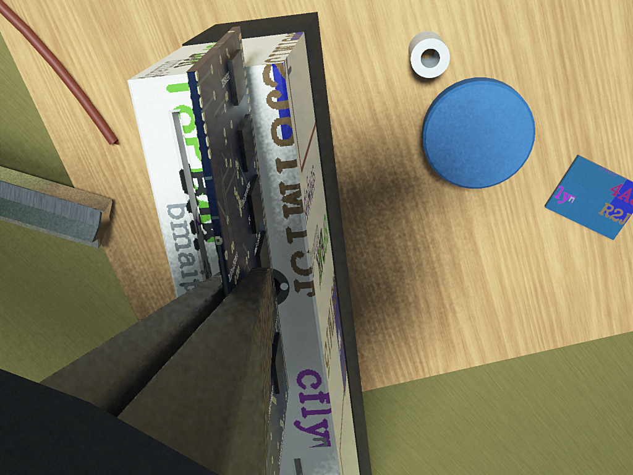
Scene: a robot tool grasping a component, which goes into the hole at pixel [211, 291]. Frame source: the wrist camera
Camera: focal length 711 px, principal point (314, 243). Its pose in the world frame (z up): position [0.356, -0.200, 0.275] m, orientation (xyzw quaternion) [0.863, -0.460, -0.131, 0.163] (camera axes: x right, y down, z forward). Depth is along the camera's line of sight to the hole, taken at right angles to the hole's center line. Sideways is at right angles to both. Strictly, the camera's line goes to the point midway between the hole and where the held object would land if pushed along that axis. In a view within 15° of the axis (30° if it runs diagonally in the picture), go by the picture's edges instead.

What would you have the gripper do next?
Tilt the component's back end 2° left, pivoting on its leading end. Move the component 0.0062 m left and 0.0249 m to the far side. Then push it straight in.
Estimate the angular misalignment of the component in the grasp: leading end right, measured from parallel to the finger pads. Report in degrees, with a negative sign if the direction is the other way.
-2
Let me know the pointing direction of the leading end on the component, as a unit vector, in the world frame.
[-0.02, 0.04, -1.00]
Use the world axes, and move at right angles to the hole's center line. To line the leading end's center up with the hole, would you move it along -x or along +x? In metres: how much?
-x, 0.0257 m
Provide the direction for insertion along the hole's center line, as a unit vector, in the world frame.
[0.00, 0.00, -1.00]
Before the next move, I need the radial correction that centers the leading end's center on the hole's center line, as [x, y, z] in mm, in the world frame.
[-25.7, 1.7, 0.0]
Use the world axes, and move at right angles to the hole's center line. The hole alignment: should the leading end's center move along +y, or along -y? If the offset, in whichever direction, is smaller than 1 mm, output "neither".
+y
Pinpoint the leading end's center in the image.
(264, 226)
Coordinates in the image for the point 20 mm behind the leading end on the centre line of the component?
(255, 261)
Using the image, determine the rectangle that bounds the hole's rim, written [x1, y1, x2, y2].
[172, 121, 243, 432]
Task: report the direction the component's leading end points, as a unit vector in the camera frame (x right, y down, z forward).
[0.03, -0.41, 0.91]
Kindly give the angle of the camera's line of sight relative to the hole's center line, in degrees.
30°
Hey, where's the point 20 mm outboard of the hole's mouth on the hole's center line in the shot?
(194, 329)
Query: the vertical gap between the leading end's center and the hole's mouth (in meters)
0.0031 m
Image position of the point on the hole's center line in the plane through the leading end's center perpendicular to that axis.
(208, 297)
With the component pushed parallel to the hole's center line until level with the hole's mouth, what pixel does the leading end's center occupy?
(265, 222)
